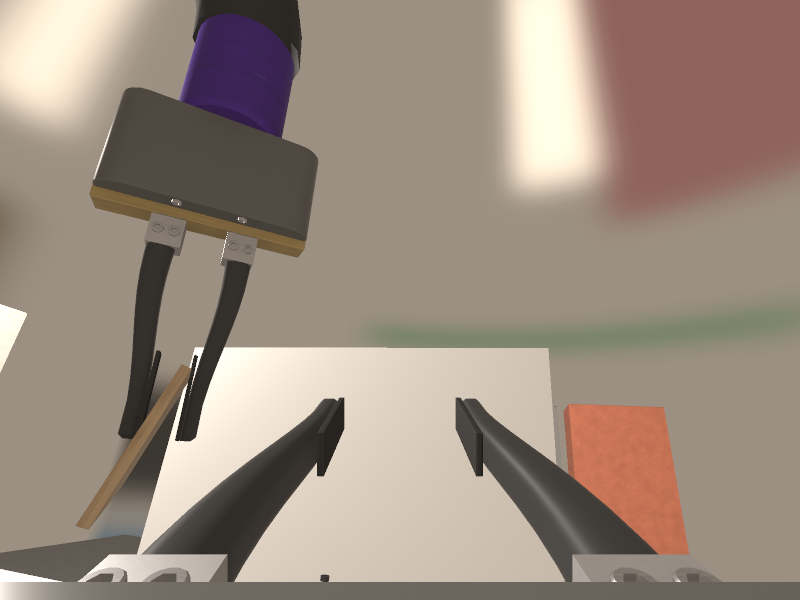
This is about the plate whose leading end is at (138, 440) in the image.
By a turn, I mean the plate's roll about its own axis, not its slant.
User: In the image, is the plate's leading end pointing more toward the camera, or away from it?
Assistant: Toward
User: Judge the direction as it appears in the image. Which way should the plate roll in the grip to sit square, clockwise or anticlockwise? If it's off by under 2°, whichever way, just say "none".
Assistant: Anticlockwise
